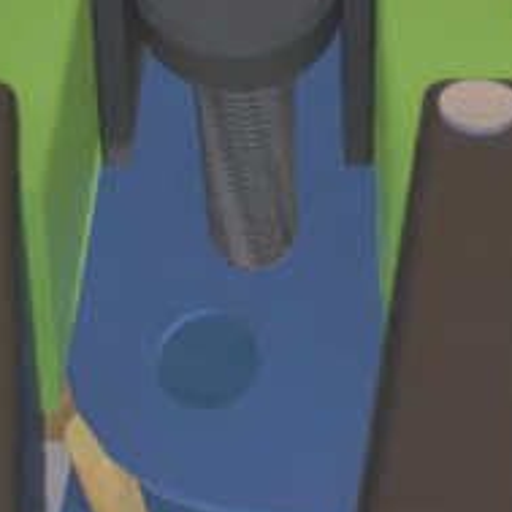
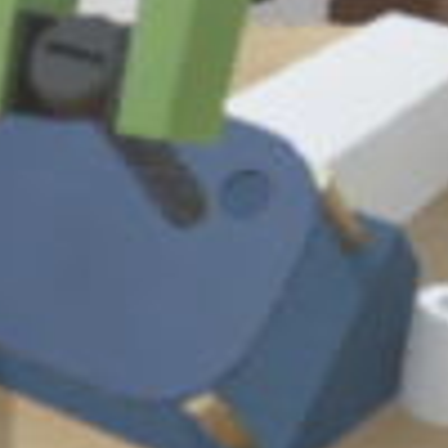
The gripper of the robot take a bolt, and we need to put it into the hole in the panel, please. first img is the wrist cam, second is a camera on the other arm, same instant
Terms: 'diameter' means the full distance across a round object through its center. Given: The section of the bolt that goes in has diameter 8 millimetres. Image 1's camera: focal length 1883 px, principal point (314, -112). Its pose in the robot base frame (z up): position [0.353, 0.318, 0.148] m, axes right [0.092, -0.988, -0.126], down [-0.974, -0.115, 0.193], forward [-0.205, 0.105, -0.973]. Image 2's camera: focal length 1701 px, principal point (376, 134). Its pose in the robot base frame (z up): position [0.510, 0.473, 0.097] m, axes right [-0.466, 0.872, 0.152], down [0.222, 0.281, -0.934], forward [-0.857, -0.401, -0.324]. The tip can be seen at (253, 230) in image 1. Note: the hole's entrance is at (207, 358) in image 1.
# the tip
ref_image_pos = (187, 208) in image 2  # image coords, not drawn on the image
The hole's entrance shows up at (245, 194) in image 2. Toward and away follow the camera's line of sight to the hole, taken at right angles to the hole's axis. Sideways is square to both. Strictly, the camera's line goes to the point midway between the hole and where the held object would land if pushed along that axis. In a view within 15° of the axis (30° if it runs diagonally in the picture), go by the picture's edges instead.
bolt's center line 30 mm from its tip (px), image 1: (243, 71)
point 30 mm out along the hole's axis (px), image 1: (181, 219)
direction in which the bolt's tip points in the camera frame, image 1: [0.00, 0.56, 0.83]
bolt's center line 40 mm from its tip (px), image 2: (94, 79)
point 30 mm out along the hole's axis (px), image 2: (188, 106)
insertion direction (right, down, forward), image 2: [0.23, 0.49, 0.84]
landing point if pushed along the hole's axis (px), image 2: (205, 233)
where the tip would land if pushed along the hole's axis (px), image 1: (258, 272)
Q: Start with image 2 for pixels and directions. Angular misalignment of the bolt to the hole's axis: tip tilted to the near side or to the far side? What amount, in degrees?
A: near side, 1 degree
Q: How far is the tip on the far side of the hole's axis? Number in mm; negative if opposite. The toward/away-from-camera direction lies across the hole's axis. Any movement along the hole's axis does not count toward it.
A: -1.9
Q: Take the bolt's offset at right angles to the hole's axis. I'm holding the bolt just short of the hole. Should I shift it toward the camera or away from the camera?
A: I should shift it away from the camera.
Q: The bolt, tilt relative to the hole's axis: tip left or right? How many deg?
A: 0 degrees
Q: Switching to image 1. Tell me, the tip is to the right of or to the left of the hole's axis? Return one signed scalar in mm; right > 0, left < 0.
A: +5.8
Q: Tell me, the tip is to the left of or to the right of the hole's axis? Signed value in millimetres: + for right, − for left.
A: +5.8
